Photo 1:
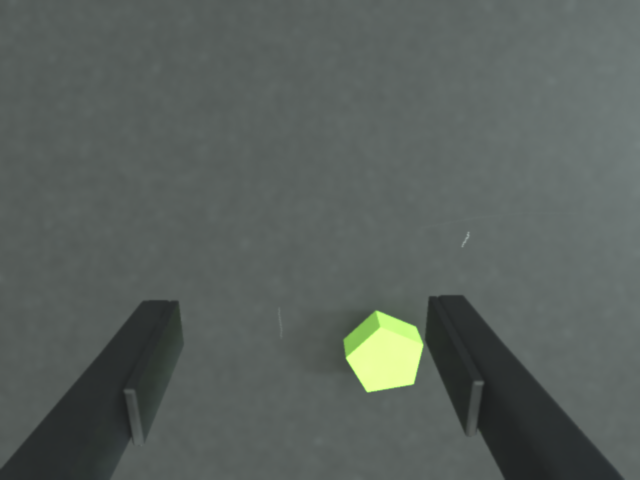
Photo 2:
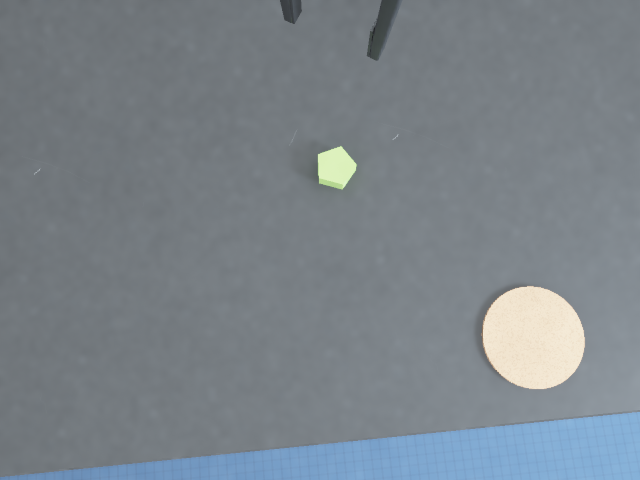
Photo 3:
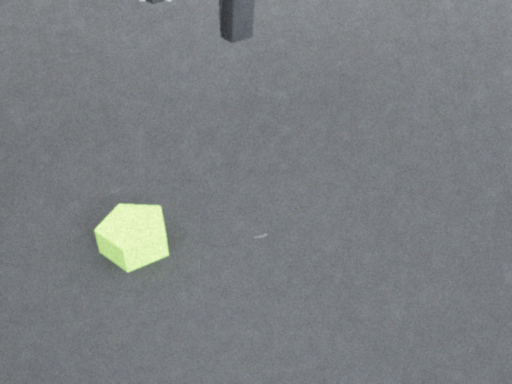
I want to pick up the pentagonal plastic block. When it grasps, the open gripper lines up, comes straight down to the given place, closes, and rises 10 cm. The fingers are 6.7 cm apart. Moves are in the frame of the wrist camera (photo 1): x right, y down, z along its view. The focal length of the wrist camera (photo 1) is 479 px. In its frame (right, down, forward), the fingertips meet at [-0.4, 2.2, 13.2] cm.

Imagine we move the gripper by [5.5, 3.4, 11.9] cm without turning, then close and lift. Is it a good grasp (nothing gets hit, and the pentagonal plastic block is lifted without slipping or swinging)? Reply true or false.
false

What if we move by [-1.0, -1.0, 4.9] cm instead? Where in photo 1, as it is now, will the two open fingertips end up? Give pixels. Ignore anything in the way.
[191, 273] and [370, 270]
